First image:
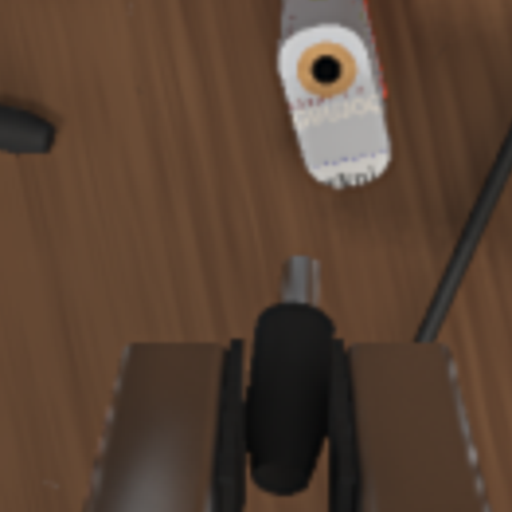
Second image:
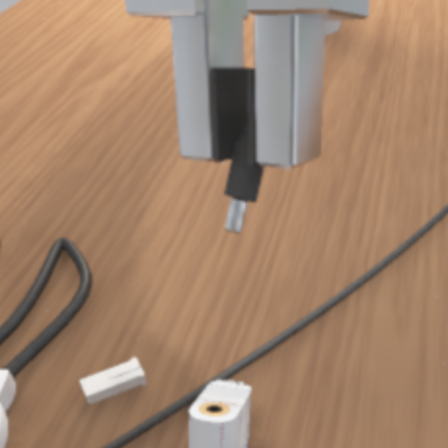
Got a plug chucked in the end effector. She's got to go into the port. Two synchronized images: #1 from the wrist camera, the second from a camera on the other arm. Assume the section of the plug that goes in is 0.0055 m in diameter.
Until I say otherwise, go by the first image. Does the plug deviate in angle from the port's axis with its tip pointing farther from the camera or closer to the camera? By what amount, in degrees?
closer, 14.5°
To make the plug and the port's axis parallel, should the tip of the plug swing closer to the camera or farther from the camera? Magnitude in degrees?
farther, 14.5°
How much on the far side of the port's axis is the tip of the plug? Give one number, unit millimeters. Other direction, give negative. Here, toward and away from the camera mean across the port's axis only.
0
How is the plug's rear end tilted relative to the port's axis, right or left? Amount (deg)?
left, 3.5°
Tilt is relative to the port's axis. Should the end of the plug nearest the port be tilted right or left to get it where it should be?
left
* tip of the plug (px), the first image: (301, 264)
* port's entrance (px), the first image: (326, 69)
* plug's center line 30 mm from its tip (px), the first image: (282, 457)
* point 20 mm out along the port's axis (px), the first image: (327, 117)
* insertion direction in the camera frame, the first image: [0.03, -0.41, 0.91]
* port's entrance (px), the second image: (214, 409)
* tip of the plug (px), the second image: (232, 232)
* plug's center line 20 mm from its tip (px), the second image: (246, 170)
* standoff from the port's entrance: 64 mm
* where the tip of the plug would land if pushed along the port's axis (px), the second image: (224, 411)
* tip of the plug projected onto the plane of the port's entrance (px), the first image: (306, 71)
